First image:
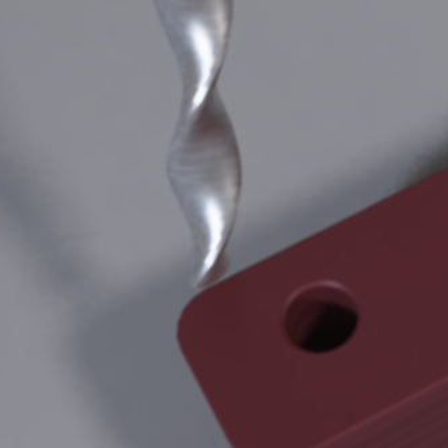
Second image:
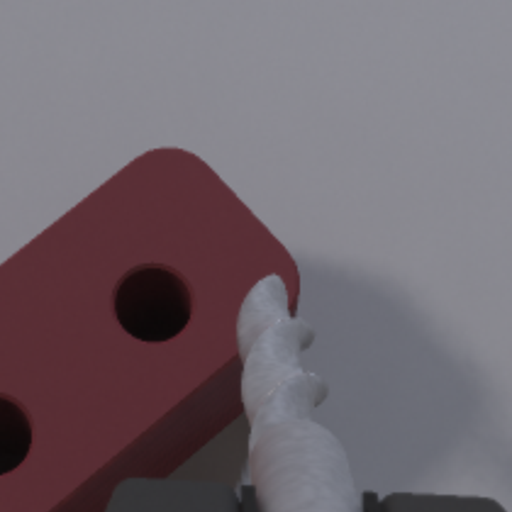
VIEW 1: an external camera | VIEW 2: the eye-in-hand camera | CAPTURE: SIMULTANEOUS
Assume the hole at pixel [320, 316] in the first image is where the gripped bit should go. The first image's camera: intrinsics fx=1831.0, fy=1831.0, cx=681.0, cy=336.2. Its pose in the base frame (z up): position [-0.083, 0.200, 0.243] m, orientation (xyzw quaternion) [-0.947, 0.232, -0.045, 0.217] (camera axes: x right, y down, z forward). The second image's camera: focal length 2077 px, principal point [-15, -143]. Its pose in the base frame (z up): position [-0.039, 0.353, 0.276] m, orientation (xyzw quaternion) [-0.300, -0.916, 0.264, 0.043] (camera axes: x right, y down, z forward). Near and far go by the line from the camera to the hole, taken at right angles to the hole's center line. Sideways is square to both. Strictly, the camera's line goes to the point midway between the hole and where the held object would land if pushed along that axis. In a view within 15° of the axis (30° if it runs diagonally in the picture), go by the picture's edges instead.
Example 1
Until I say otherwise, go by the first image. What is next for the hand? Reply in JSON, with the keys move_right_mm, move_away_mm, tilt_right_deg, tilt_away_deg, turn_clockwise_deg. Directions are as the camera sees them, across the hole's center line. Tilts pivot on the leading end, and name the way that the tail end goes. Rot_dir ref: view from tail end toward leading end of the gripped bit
{"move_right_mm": 8.3, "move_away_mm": -8.8, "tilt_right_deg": -19, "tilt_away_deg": -26, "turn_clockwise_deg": 0}
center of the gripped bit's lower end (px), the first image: [210, 270]
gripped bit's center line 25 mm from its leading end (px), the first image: [196, 55]
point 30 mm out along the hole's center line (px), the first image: [257, 173]
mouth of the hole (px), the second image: [153, 303]
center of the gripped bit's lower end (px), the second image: [271, 311]
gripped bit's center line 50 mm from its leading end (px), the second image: [298, 468]
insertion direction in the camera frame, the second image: [0.08, 0.51, 0.86]
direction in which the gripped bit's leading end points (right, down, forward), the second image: [0.10, -0.02, 1.00]
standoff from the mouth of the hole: 3.5 mm
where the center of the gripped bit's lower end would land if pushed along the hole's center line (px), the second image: [269, 322]
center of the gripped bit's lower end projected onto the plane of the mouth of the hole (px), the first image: [218, 285]
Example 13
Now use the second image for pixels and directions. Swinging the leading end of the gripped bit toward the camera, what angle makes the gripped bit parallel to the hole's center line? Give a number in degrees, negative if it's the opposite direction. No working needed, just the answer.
+32
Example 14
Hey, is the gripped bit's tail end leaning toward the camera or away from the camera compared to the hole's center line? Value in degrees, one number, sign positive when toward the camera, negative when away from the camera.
+32
